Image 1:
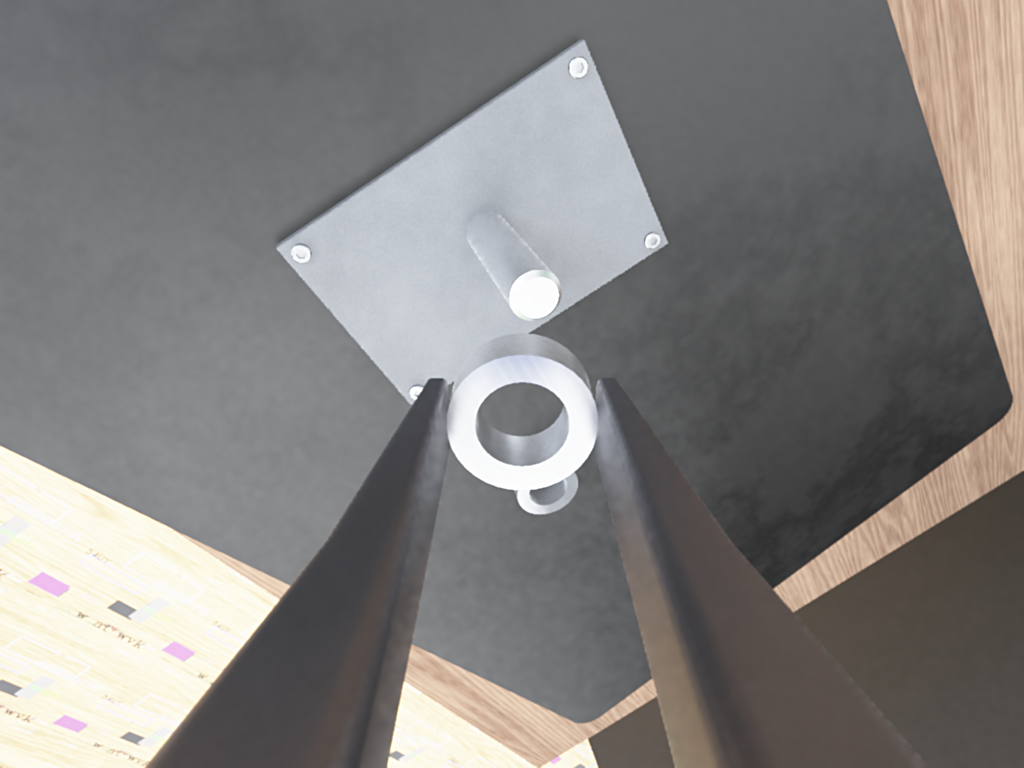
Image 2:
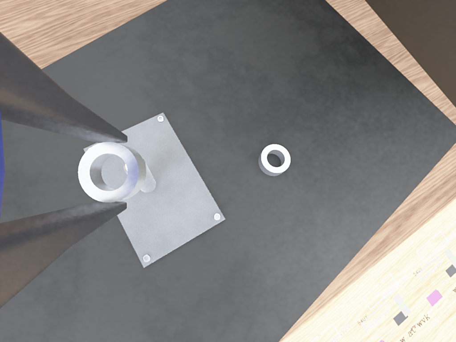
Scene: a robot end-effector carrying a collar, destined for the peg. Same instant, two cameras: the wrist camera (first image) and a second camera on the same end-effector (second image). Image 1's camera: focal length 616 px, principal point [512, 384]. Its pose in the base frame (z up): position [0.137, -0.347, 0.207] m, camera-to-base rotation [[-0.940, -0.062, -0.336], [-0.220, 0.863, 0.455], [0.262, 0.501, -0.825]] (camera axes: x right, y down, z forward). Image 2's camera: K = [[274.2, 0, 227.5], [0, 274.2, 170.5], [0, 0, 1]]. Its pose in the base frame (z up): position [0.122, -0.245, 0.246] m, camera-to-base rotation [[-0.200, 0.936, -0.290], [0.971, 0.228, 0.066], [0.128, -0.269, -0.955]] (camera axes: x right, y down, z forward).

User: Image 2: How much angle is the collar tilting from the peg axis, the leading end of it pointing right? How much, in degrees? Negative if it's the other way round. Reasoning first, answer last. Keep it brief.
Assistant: Leading end at [118, 172]
10 mm back along its center line: [110, 172]
If it were straight, that would be at [113, 166]
The difference has a component of 2.8 px left
At about 2.24 px/mm, that's 2.8 / 2.24 = 1.2 mm
Its rear end leans asin(1.2 / 10) = 7° that way, so its leading end points right
Answer: +7
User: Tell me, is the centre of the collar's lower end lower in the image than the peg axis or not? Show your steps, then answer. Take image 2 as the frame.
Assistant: Leading end at [118, 172], peg at [134, 165]
Gap along the axis ≈ 43.1 mm
Pushed straight on, it lands at [135, 189]
Its miss has a component of 24.7 px down in the image
Scale that way ≈ 1.48 px/mm
Offset = 24.7 / 1.48 = 16.7 mm
Answer: yes
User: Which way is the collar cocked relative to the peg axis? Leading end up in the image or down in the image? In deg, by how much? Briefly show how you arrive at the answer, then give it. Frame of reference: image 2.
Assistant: Leading end at [118, 172]
10 mm back along its center line: [110, 172]
If it were straight, that would be at [113, 166]
The difference has a component of 5.5 px down in the image
At about 2.08 px/mm, that's 5.5 / 2.08 = 2.6 mm
Its rear end leans asin(2.6 / 10) = 15° that way, so its leading end points up in the image
Answer: 15° up
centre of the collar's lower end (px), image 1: [521, 398]
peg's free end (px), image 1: [537, 298]
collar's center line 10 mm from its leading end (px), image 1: [522, 421]
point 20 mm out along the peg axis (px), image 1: [562, 330]
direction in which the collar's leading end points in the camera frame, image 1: [0.00, -0.40, 0.92]
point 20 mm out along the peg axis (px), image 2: [127, 155]
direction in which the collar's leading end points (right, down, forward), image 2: [0.00, 0.01, 1.00]
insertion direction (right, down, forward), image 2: [-0.13, 0.27, 0.95]
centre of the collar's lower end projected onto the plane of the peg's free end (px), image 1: [475, 311]
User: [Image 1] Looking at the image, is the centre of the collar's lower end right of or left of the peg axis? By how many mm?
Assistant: 16.8 mm left
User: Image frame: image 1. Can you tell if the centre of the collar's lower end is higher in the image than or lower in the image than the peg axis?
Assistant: lower
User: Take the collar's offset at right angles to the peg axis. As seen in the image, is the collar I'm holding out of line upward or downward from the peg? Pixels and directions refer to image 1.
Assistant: downward
